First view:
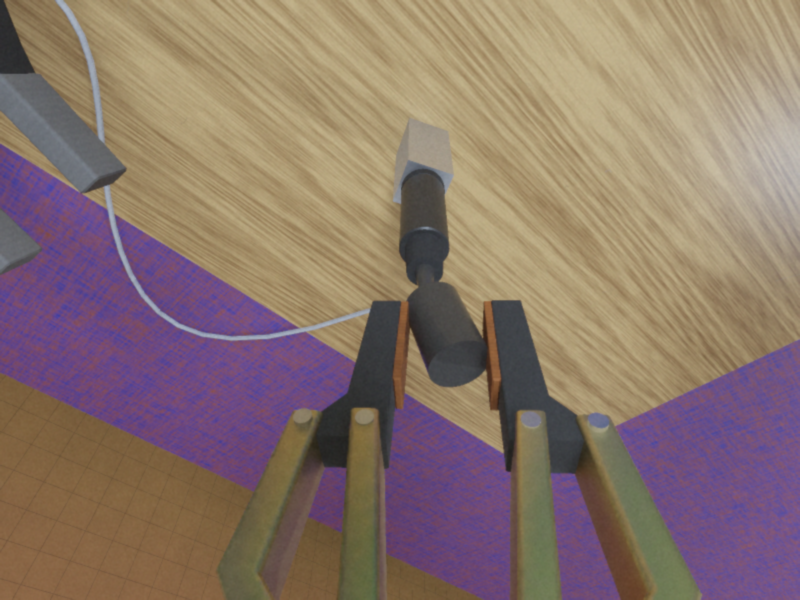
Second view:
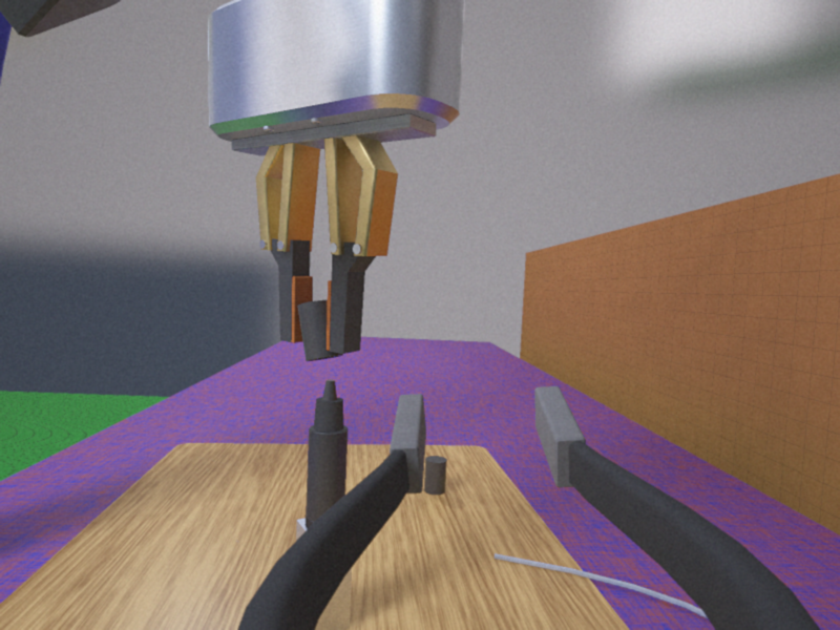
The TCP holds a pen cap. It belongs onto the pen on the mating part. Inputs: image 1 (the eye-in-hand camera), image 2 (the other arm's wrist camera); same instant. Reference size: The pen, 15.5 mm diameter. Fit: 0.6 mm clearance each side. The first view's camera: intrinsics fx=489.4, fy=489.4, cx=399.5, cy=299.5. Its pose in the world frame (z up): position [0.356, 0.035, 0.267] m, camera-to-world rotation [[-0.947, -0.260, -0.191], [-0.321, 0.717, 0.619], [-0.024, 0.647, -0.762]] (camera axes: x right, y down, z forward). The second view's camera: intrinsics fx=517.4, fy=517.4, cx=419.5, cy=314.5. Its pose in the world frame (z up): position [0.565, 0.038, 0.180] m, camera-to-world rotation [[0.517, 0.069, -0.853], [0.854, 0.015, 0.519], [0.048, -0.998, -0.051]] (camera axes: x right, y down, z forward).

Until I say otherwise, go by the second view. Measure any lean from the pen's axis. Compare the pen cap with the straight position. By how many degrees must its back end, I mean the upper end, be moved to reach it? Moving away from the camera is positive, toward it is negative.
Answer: -11°
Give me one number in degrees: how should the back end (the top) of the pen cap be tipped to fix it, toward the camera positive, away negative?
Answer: +11°
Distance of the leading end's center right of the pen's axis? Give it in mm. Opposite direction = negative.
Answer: -3.3
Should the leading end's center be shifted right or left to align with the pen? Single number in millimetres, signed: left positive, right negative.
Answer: -3.3
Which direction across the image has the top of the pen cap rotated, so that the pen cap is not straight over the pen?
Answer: Left
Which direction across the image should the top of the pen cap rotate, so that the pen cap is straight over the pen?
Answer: Right
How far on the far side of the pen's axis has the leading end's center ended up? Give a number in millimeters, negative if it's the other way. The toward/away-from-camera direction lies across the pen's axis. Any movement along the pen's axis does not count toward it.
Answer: -0.3
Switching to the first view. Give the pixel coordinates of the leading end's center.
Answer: x=431, y=304
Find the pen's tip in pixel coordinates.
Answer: x=425, y=288
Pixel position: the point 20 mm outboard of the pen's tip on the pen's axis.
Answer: x=426, y=327
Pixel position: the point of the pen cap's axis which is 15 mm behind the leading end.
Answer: x=445, y=333
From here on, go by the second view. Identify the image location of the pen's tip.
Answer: x=330, y=380
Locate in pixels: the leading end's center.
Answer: x=324, y=358
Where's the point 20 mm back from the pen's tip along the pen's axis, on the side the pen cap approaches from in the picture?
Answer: x=332, y=342
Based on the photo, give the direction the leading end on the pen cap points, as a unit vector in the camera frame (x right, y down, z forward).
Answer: [0.17, 0.98, -0.10]
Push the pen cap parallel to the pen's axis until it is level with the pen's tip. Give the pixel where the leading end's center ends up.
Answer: x=324, y=380
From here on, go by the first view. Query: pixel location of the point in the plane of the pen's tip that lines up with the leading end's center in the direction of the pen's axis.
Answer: x=430, y=282
